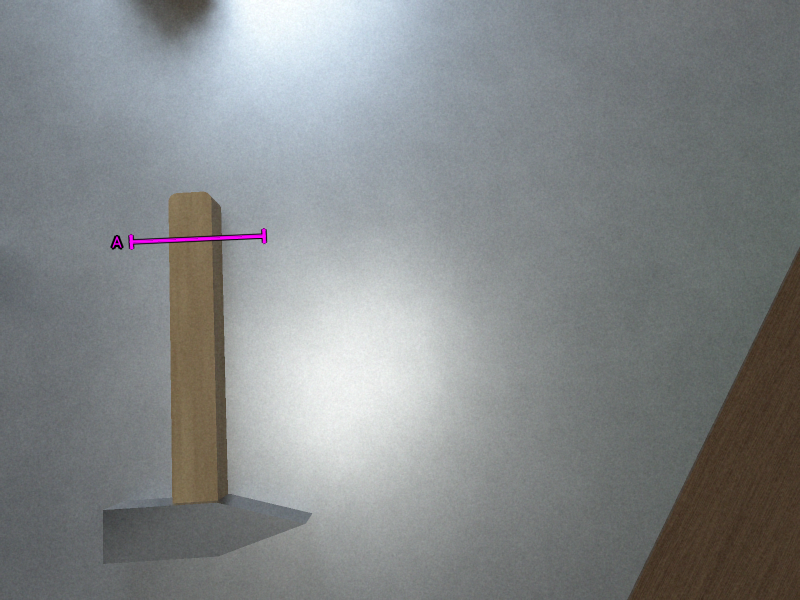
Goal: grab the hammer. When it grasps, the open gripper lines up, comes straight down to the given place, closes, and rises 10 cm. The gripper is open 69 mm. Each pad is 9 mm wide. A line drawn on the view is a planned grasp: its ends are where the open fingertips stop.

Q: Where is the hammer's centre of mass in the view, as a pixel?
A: [193, 507]

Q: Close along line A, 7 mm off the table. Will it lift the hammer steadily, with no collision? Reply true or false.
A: false
